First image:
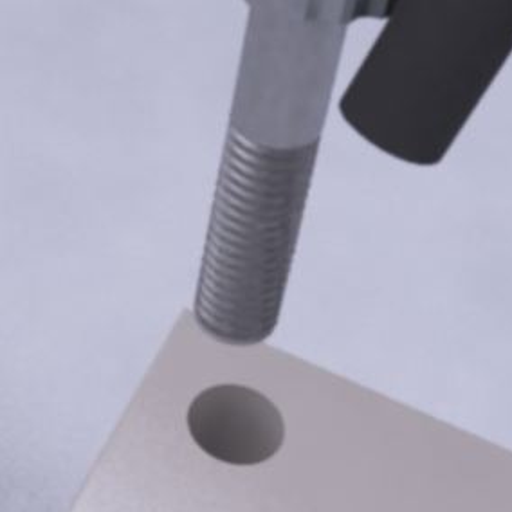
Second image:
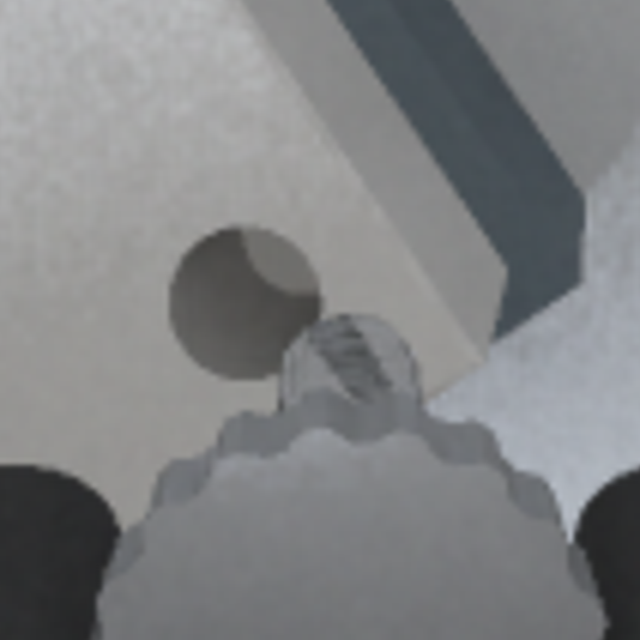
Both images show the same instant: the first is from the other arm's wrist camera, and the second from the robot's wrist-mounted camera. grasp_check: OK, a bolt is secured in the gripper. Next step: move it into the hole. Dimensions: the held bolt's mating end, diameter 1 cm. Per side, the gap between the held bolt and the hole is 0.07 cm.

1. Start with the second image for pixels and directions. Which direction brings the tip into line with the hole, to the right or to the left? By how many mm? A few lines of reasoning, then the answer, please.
Tip at (350, 381), hole at (245, 303)
Gap along the axis ≈ 7.9 mm
Pushed straight in, it lands at (362, 357)
Its miss has a component of 117.5 px to the right
Scale that way ≈ 13.52 px/mm
Offset = 117.5 / 13.52 = 8.7 mm
=> left, 8.7 mm
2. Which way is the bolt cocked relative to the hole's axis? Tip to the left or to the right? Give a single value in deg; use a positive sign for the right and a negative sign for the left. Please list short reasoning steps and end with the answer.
Tip at (350, 381)
30 mm back along its center line: (349, 513)
If it were straight, that would be at (291, 500)
The difference has a component of 57.9 px to the right
At about 17.59 px/mm, that's 57.9 / 17.59 = 3.3 mm
Its back end leans asin(3.3 / 30) = 6° that way, so its tip points to the left
=> -6
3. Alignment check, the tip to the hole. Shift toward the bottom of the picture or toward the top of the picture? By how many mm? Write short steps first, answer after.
Tip at (350, 381), hole at (245, 303)
Gap along the axis ≈ 7.9 mm
Pushed straight in, it lands at (362, 357)
Its miss has a component of 51.7 px toward the bottom of the picture
Scale that way ≈ 13.69 px/mm
Offset = 51.7 / 13.69 = 3.8 mm
=> up, 3.8 mm
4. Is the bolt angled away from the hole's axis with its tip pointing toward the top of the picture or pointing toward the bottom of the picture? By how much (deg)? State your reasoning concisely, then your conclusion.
Tip at (350, 381)
30 mm back along its center line: (349, 513)
If it were straight, that would be at (291, 500)
The difference has a component of 12.2 px toward the bottom of the picture
At about 17.84 px/mm, that's 12.2 / 17.84 = 0.7 mm
Its back end leans asin(0.7 / 30) = 1° that way, so its tip points toward the top of the picture
=> up, 1°
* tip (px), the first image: (234, 317)
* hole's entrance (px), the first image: (235, 423)
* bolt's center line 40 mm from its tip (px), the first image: (295, 31)
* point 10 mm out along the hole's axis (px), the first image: (253, 372)
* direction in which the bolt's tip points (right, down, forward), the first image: [-0.04, 0.72, 0.70]
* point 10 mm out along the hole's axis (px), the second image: (222, 331)
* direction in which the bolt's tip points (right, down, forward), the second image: [-0.04, 0.00, 1.00]
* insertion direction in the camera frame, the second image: [0.07, 0.03, 1.00]
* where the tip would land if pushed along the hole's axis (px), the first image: (221, 358)
